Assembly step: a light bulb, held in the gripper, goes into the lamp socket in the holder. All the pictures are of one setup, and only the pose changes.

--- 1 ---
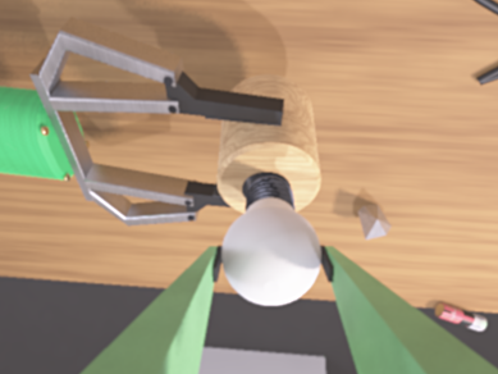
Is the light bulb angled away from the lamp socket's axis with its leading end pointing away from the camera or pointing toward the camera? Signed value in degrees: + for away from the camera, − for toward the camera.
+17
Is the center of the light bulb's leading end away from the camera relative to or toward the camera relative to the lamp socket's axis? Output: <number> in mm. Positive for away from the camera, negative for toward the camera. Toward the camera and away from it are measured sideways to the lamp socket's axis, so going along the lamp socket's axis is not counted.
+1
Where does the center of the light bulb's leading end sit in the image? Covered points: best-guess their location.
(269, 195)
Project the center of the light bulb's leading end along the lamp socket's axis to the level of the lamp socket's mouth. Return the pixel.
(269, 190)

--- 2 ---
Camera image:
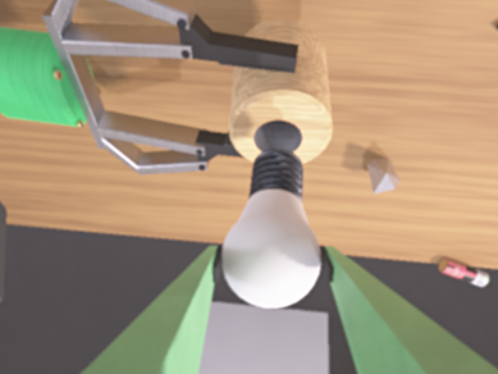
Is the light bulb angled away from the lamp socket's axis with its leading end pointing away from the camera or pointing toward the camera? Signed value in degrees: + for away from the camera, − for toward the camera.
0
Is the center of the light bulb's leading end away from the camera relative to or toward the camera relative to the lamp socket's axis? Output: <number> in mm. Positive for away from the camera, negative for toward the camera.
-7
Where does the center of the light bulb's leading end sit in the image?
(278, 165)
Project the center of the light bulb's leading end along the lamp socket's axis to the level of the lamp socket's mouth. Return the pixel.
(278, 129)

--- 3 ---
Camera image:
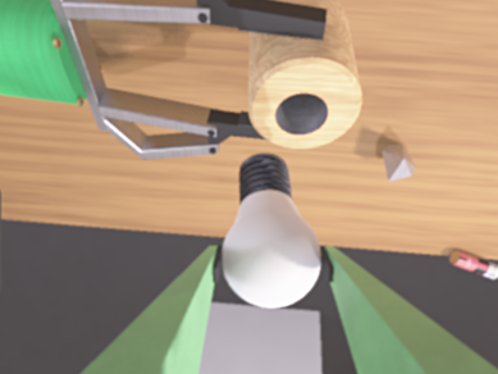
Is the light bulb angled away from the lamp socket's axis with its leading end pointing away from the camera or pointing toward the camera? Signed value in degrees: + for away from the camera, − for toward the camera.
+4
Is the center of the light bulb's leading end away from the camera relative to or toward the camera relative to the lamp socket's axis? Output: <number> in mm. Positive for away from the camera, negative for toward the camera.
+16
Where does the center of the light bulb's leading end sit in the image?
(263, 170)
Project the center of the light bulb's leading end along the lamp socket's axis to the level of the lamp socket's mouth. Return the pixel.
(263, 141)

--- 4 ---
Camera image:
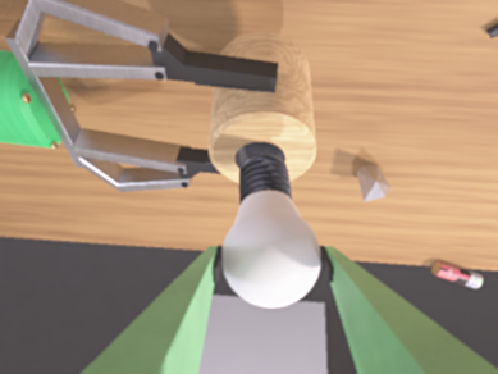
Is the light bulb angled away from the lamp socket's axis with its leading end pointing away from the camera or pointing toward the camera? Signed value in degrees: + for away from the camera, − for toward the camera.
+7
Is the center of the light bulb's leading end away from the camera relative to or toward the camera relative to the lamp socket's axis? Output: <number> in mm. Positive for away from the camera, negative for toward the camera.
-1
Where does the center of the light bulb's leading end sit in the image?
(263, 171)
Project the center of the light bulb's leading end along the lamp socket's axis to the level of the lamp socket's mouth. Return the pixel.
(263, 157)

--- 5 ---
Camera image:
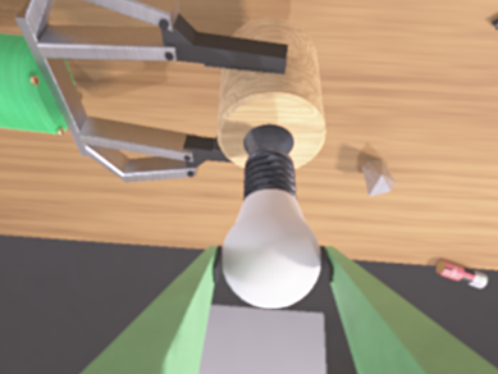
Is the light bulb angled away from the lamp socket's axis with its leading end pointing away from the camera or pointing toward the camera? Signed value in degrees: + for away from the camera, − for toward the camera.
0
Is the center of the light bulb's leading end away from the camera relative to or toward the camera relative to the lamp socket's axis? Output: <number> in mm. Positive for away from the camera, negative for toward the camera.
0
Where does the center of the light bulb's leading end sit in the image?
(269, 165)
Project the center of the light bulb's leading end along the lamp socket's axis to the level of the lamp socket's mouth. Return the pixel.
(268, 143)
